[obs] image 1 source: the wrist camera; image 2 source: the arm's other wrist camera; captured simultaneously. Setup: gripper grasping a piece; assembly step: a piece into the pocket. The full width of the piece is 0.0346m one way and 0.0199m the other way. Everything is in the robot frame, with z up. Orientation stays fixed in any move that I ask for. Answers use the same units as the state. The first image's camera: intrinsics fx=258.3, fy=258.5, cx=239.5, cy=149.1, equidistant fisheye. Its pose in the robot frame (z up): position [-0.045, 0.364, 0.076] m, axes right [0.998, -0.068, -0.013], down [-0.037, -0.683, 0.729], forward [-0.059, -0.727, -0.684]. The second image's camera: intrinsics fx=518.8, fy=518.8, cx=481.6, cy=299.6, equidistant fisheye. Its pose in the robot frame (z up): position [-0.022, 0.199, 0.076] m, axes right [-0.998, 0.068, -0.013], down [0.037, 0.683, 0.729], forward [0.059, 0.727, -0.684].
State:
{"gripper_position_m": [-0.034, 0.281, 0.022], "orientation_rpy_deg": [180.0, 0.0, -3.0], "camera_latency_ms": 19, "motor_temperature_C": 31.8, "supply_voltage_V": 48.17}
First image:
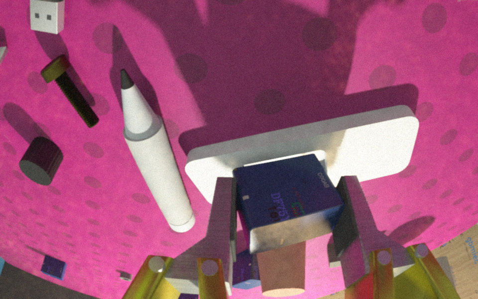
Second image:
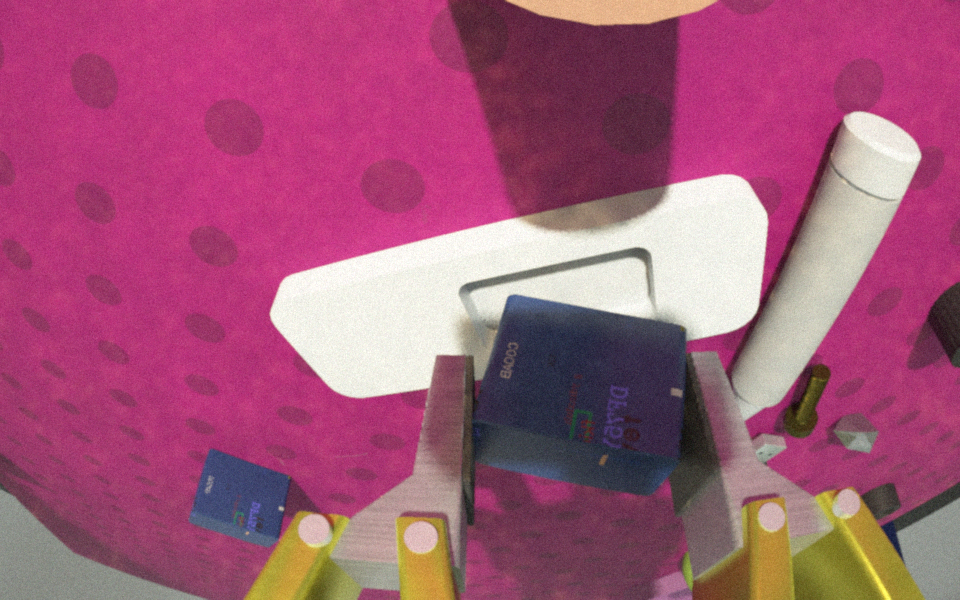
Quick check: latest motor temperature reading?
31.8 C

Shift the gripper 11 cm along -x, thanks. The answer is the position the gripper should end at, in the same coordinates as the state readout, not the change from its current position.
[-0.144, 0.281, 0.022]

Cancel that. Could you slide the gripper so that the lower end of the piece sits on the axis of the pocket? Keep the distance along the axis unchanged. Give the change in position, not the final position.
[0.006, -0.005, 0.000]
